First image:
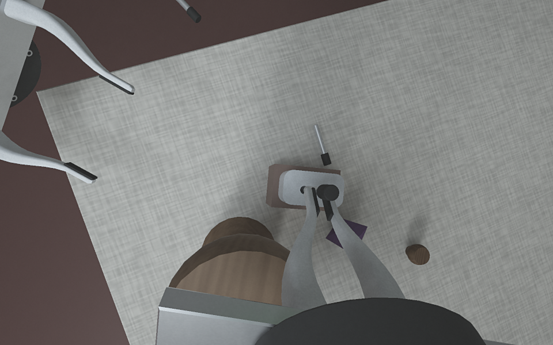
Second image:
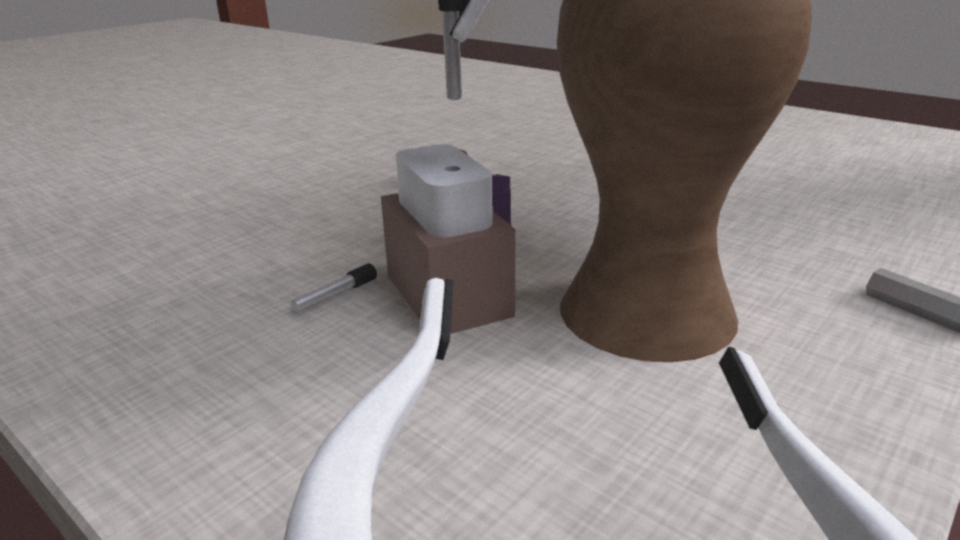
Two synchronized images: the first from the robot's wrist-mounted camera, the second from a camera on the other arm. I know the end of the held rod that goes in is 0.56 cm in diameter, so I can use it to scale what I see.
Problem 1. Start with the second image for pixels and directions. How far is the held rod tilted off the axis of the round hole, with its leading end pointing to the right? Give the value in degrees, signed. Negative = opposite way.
1

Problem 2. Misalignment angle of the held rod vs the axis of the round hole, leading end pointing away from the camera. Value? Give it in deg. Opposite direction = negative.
0

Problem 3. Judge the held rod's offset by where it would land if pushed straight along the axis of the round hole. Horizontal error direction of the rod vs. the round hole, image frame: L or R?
R

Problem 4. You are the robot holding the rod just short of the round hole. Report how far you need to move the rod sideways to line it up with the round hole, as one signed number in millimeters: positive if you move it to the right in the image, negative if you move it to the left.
-1.7 mm

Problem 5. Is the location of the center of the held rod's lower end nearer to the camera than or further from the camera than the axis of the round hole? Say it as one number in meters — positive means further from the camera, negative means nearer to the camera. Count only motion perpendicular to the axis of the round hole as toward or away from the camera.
-0.0053
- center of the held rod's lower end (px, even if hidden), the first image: [307, 190]
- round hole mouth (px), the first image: [304, 190]
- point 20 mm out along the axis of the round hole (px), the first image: [311, 191]
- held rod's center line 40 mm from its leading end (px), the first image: [330, 192]
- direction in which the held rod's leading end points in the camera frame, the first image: [-0.16, 0.04, 0.99]
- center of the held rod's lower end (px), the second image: [454, 98]
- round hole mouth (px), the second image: [452, 168]
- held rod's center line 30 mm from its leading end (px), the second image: [450, 10]
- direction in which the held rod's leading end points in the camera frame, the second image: [0.03, 0.88, 0.47]
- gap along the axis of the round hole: 0.0283 m
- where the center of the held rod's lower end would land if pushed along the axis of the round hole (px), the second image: [457, 173]
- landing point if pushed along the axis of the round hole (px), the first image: [297, 188]
